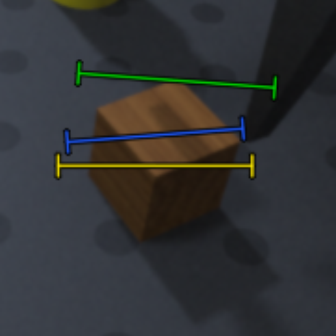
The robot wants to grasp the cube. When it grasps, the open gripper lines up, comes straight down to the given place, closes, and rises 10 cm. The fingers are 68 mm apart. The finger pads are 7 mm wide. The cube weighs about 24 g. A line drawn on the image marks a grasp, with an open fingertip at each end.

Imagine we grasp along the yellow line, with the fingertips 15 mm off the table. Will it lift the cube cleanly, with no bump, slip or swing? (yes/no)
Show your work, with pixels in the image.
Open fingertips: (58, 165) and (252, 165)
Way in: clear.
The fingers overlap it by 19 mm from their tips.
Width at the pads: 40 mm
Once gripped, the pads press on it about 25° from head-on.
Weight: about 24 g
Center of mass: (159, 159), 1 mm horizontally from the middle of where it's gripped
The pads can hold that.
Answer: yes
